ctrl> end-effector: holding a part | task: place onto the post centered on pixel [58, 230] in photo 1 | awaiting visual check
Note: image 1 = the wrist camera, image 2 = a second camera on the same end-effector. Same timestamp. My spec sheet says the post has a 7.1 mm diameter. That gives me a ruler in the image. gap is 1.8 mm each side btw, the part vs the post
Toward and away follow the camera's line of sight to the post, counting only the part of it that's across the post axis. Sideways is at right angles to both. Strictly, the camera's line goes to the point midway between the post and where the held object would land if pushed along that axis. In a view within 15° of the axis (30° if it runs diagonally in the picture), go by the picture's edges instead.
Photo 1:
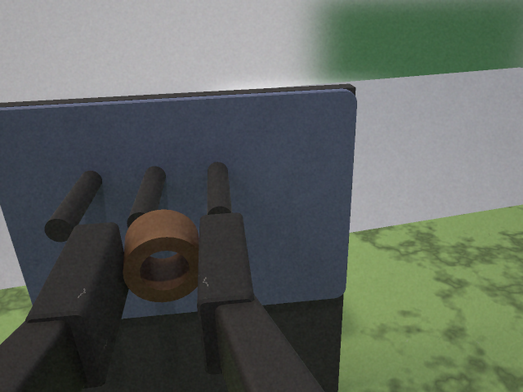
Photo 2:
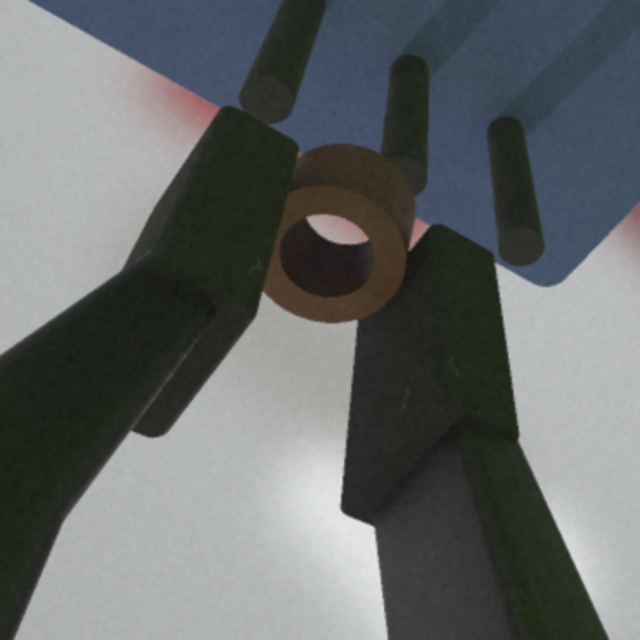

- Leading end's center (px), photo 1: (162, 240)
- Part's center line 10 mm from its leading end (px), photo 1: (164, 264)
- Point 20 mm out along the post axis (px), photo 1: (30, 273)
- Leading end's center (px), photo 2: (346, 207)
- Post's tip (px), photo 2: (521, 247)
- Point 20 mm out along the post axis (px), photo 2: (534, 340)
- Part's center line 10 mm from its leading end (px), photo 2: (331, 246)
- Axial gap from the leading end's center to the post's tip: 11.9 mm
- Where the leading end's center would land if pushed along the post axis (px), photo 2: (354, 159)
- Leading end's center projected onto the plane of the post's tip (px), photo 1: (166, 218)
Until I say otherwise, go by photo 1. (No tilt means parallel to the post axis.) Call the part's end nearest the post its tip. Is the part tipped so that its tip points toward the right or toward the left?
Its tip points toward the left.
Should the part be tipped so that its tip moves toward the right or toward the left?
Its tip should move toward the right.
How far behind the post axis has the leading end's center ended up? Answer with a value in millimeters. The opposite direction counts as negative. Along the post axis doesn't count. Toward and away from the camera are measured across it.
-15.0
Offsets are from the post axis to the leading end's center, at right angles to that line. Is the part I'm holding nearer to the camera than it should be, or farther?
It's nearer than it should be.
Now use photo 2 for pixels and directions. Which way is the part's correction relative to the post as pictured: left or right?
Right
